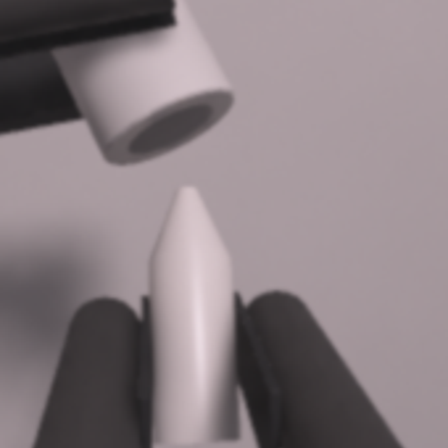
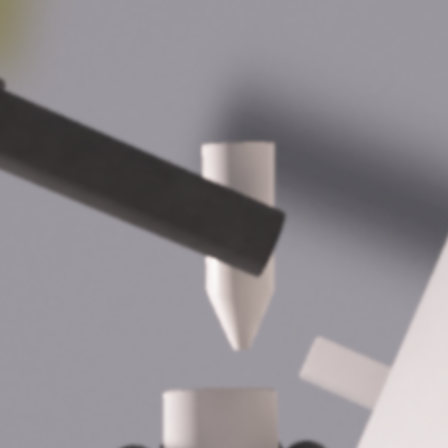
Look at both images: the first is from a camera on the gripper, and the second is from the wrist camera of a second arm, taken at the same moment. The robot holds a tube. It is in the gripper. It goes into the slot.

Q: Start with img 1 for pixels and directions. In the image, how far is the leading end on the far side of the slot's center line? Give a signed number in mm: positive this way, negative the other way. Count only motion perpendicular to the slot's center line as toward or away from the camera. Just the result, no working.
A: 4

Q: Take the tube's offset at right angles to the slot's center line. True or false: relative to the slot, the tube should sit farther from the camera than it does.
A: False

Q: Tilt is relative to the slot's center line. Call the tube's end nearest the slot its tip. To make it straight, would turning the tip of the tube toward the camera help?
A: Yes

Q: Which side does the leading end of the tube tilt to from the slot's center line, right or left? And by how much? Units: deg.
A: Right, 23 deg

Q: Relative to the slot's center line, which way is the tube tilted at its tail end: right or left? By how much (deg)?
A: Left, 23 deg
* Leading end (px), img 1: (186, 189)
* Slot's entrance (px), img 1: (170, 130)
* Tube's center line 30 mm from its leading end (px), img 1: (194, 376)
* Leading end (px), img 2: (241, 347)
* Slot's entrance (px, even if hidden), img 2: (220, 391)
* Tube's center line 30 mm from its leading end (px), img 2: (238, 198)
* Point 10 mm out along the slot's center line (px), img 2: (219, 344)
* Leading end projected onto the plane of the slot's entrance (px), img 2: (242, 390)
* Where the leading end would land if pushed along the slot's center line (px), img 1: (162, 143)

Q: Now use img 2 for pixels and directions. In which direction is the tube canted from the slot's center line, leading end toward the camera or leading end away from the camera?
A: Away

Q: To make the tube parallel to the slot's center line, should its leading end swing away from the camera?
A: No
